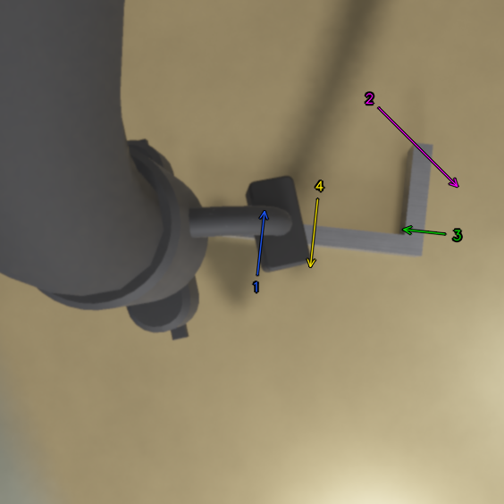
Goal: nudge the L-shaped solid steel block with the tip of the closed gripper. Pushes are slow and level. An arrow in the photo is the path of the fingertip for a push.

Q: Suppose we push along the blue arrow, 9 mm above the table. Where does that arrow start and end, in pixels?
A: From (257, 275) to (264, 211)

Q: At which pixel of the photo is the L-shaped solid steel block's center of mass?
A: (344, 223)

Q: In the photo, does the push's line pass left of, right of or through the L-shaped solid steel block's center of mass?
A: Left of it

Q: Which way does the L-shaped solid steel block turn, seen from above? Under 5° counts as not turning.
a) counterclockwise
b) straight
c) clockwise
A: c
